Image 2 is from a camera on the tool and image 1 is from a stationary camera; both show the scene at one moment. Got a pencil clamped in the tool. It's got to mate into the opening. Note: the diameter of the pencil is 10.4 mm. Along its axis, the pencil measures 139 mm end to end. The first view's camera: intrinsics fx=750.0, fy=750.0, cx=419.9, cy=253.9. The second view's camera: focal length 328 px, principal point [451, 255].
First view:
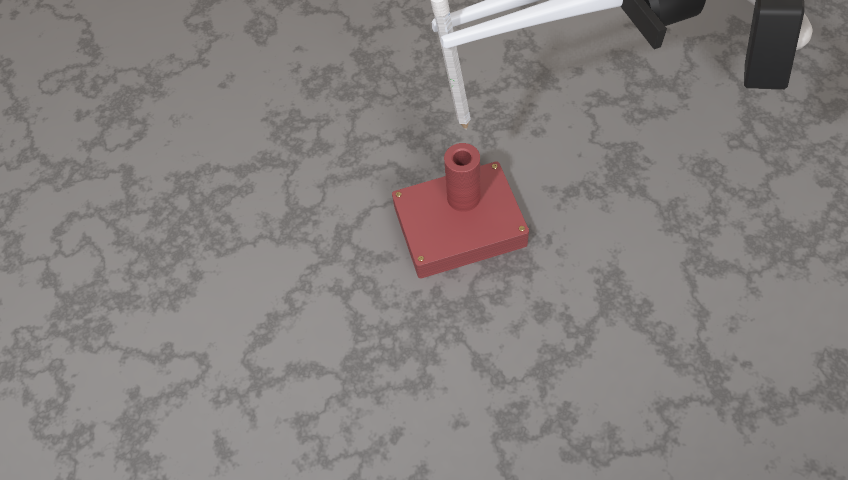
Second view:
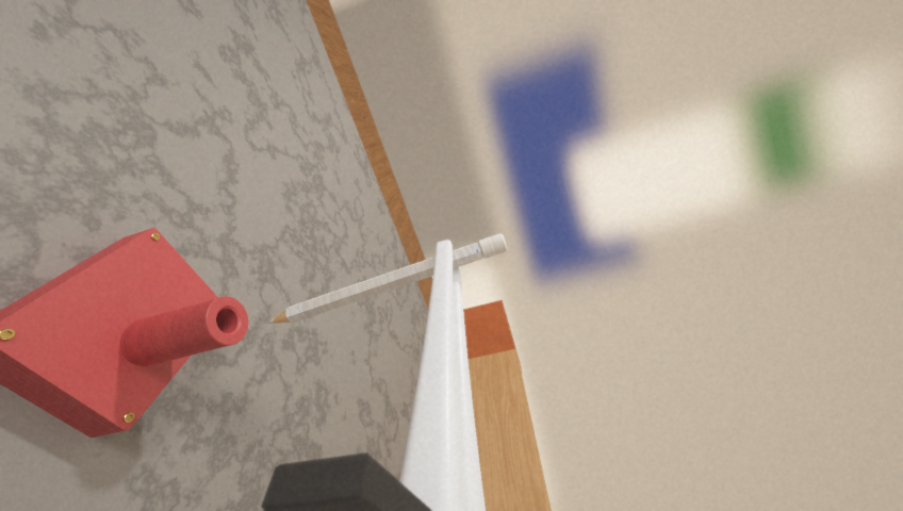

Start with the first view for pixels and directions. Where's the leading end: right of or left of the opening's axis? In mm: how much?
right, 3.9 mm
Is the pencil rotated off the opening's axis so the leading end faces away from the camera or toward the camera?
away
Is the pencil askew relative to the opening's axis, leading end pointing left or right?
right
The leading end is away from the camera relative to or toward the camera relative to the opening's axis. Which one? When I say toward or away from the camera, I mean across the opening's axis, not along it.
away
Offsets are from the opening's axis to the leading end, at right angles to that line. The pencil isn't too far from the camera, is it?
Yes, it is.
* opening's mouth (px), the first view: [462, 157]
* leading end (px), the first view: [466, 129]
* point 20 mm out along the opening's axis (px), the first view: [461, 141]
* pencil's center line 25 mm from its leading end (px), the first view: [461, 109]
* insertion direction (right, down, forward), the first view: [0.07, 0.49, 0.87]
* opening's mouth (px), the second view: [229, 320]
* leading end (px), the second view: [269, 322]
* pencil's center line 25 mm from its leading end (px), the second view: [310, 308]
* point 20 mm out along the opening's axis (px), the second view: [258, 312]
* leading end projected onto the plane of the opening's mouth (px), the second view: [229, 332]
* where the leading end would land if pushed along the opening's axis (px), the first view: [466, 150]
